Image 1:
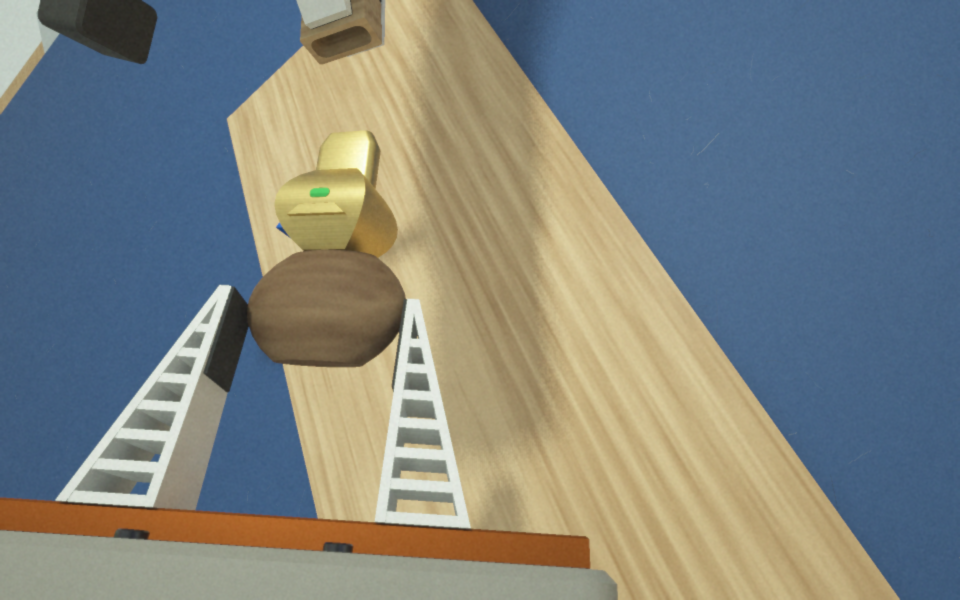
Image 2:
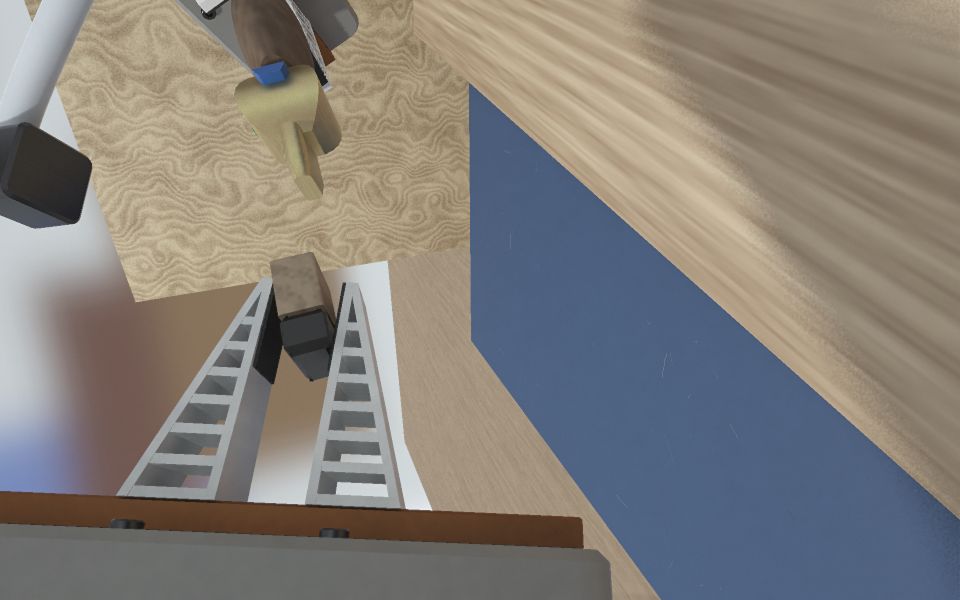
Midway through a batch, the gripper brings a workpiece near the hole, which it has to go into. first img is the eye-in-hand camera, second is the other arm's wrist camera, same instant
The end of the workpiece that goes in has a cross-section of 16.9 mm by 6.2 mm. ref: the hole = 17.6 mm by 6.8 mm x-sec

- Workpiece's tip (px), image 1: [352, 136]
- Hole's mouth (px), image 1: [341, 42]
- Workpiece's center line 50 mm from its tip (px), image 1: [325, 311]
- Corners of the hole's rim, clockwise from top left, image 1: [307, 42], [362, 23], [375, 41], [321, 59]
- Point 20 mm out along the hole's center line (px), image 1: [339, 100]
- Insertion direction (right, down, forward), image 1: [-0.06, -0.94, 0.32]
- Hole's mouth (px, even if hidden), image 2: [302, 277]
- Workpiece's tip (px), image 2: [308, 188]
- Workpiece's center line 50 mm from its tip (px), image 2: [276, 46]
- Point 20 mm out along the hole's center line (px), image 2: [289, 214]
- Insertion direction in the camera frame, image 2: [0.30, 0.86, -0.41]
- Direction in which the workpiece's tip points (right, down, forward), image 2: [0.29, 0.91, -0.28]
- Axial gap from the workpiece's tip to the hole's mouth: 2.7 cm
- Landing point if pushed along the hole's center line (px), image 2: [327, 272]
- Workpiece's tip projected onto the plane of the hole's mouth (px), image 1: [353, 57]

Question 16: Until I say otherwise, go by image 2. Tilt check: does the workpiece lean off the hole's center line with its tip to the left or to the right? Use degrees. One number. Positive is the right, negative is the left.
0.8

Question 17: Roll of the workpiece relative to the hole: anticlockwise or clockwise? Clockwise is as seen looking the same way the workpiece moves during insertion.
Clockwise

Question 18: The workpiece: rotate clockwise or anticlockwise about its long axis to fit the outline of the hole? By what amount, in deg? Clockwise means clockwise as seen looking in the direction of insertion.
Anticlockwise, 6.5°

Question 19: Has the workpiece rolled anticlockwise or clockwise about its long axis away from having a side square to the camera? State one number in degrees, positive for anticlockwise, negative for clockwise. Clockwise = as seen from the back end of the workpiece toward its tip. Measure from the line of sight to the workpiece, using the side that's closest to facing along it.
-11.6

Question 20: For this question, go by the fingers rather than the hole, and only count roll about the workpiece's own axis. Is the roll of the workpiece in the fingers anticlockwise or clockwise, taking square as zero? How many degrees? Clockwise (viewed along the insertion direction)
Anticlockwise, 13.9°

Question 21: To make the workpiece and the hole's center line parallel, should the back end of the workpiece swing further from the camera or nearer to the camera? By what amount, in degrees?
Further, 7.9°

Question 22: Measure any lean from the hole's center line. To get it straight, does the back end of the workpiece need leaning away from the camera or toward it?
Away from the camera

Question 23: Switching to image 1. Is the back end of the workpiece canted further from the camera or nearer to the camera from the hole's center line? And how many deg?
Further, 4.5°

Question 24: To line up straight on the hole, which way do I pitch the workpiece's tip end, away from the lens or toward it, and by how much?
Away from the lens, 4.5°
